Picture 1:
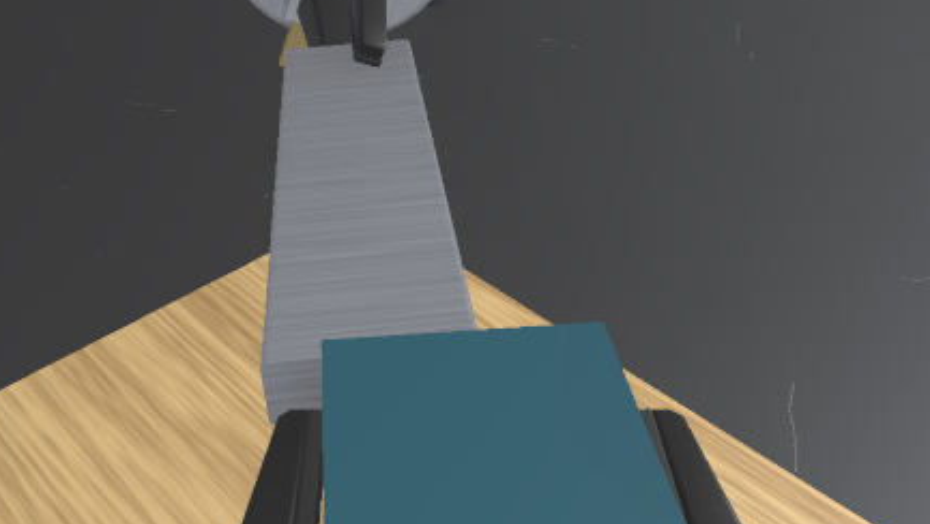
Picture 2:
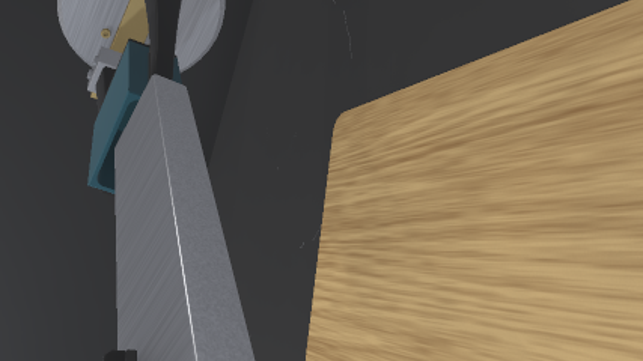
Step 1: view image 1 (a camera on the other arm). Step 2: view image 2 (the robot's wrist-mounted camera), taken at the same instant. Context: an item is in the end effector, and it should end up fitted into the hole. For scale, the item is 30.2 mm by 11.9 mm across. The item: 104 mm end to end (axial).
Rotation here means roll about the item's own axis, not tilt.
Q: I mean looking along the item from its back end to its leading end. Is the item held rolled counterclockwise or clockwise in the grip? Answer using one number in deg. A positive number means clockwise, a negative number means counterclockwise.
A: 23
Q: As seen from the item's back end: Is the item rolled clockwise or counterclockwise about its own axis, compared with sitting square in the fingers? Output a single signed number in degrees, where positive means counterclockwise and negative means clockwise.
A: -23
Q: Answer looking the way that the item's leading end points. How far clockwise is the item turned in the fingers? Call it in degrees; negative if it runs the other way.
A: 23
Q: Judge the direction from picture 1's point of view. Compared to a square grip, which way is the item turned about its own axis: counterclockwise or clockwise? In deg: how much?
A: 23° counterclockwise
